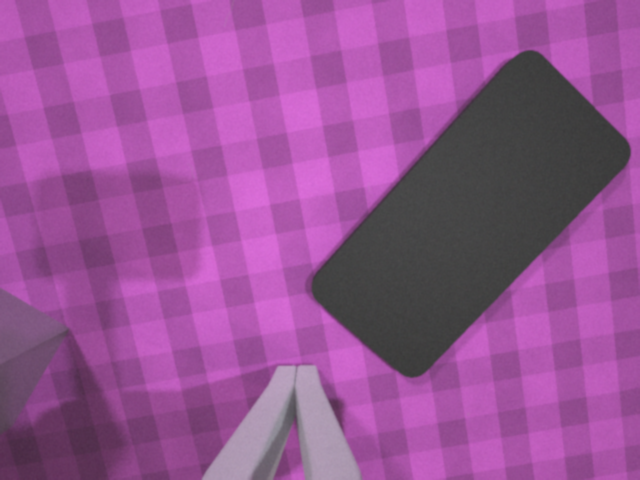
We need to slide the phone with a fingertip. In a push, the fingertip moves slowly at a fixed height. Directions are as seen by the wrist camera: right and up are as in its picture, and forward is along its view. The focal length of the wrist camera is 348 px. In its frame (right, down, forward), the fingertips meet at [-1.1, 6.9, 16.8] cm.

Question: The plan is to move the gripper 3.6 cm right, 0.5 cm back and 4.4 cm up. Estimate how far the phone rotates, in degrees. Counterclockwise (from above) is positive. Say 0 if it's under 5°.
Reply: 0

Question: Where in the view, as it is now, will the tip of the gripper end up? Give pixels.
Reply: [373, 293]

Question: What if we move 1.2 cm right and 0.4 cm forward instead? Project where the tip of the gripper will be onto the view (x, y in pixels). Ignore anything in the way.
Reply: [322, 380]
